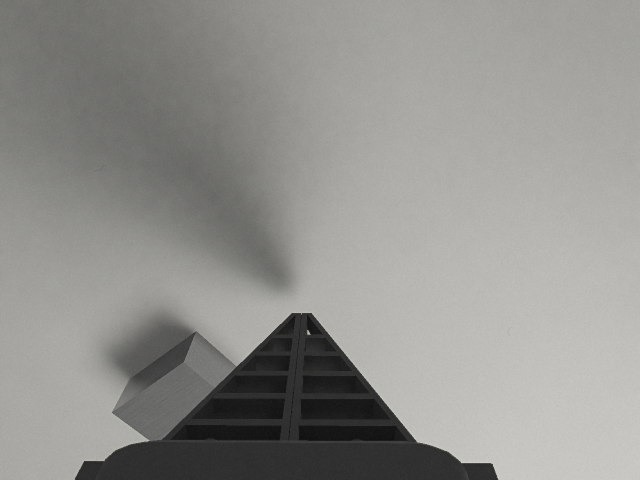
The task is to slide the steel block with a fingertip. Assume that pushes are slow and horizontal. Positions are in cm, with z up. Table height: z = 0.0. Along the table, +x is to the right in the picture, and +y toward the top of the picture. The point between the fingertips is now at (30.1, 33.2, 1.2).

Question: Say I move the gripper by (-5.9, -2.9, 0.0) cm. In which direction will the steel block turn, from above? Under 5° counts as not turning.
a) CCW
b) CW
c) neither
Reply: a
